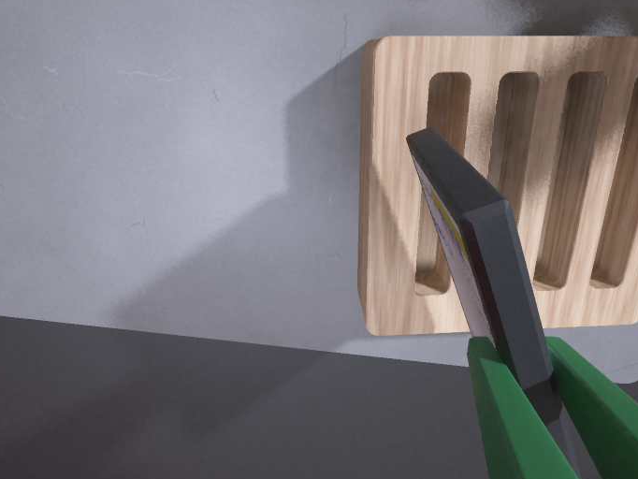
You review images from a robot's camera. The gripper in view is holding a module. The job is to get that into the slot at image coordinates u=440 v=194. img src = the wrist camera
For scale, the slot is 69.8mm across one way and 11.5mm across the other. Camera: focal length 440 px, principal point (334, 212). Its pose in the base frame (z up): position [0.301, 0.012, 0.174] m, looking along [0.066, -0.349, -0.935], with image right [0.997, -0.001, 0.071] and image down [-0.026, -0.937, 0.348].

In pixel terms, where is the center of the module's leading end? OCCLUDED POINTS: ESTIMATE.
(452, 237)
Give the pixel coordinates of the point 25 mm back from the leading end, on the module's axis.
(479, 285)
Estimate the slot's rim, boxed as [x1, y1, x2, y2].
[414, 72, 471, 296]
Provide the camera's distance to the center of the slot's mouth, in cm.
13.6 cm
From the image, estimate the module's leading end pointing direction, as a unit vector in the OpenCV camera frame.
[0.00, -0.38, 0.93]
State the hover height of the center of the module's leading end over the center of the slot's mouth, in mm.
12
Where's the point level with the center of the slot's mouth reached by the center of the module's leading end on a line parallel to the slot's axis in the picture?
(440, 222)
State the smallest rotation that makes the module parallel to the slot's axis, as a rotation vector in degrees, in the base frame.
[-2, 4, 0]
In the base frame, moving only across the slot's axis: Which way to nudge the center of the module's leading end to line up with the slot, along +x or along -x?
-x
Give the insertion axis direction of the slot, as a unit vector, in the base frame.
[0.00, 0.00, -1.00]
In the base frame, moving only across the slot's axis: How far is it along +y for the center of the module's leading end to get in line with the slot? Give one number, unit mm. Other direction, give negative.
9
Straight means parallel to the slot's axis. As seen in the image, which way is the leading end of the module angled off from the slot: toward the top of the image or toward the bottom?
top
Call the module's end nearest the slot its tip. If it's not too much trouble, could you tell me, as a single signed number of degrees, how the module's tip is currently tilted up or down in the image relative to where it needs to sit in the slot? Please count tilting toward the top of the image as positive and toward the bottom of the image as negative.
+2°
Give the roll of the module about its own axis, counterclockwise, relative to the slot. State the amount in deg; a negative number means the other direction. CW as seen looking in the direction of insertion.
21
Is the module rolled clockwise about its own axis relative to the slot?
no
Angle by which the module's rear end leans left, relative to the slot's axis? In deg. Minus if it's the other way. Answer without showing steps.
4
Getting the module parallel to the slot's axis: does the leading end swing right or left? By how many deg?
4° left
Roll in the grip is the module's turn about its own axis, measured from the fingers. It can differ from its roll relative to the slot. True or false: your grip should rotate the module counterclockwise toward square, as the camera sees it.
False
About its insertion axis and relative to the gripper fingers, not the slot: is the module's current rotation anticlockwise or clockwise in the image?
anticlockwise
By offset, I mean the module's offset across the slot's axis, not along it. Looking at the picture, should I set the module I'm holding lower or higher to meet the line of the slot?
higher
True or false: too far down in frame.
True
